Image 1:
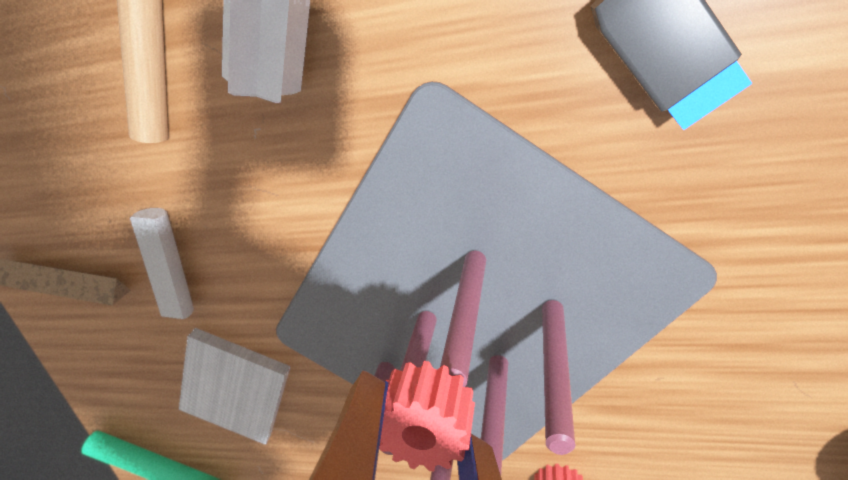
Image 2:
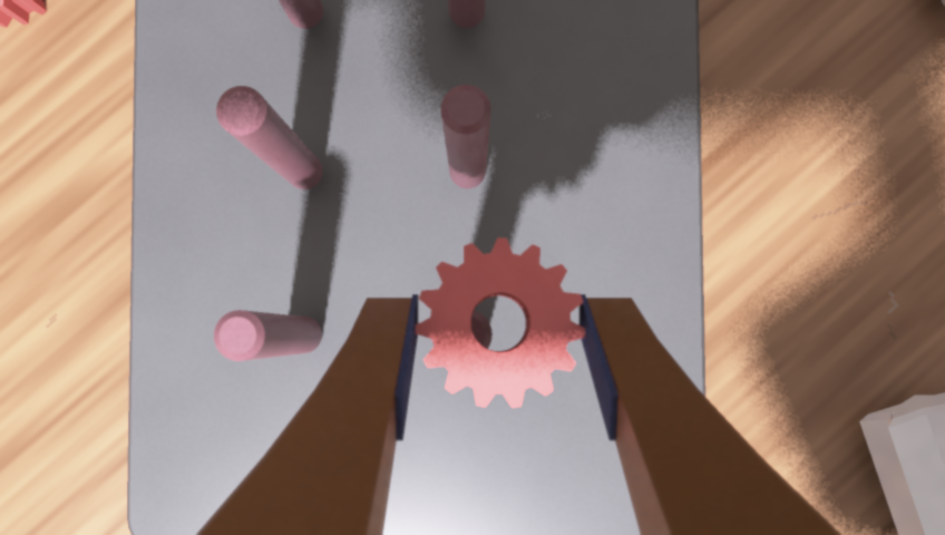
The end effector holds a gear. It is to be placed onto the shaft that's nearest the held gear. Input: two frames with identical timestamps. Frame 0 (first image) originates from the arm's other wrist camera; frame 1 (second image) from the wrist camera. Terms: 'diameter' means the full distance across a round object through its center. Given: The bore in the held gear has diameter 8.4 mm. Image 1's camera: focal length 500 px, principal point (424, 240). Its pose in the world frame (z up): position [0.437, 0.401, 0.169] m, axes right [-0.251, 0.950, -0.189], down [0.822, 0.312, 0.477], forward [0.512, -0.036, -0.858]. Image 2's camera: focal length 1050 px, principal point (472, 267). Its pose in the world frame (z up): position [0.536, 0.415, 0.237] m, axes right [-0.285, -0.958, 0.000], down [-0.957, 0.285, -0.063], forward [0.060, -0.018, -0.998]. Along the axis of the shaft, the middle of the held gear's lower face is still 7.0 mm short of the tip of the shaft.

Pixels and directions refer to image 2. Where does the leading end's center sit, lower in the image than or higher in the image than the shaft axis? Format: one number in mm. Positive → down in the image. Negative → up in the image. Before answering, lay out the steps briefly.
Leading end at (498, 323), shaft at (466, 334)
Gap along the axis ≈ 7.0 mm
Pushed straight on, it lands at (497, 323)
Its miss has a component of 10.5 px up in the image
Scale that way ≈ 6.31 px/mm
Offset = 10.5 / 6.31 = 1.7 mm
Final answer: -1.7
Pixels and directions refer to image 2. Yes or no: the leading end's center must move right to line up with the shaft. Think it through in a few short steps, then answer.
Leading end at (498, 323), shaft at (466, 334)
Gap along the axis ≈ 7.0 mm
Pushed straight on, it lands at (497, 323)
Its miss has a component of 30.3 px right
Scale that way ≈ 6.3 px/mm
Offset = 30.3 / 6.3 = 4.8 mm
Final answer: no
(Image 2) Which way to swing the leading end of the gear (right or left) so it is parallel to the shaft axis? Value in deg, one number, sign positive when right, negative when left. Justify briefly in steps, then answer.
Leading end at (498, 323)
10 mm back along its center line: (499, 322)
If it were straight, that would be at (499, 322)
The difference has a component of 0.0 px left
At about 7.0 px/mm, that's 0.0 / 7.0 = 0.0 mm
Its rear end leans asin(0.0 / 10) = 0° that way
Final answer: 0
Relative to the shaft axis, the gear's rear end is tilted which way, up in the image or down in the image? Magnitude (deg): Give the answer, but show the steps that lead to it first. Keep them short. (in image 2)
Leading end at (498, 323)
10 mm back along its center line: (499, 322)
If it were straight, that would be at (499, 322)
The difference has a component of 0.0 px up in the image
At about 7.01 px/mm, that's 0.0 / 7.01 = 0.0 mm
Its rear end leans asin(0.0 / 10) = 0° that way
Final answer: 0°
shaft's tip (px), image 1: (451, 382)
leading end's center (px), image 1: (429, 396)
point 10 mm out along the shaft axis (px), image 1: (446, 410)
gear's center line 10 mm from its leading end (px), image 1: (421, 426)
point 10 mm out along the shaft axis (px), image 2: (466, 334)
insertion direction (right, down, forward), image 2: [0.00, 0.06, 1.00]
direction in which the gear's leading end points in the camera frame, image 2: [0.00, 0.06, 1.00]
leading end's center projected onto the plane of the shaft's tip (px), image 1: (433, 377)
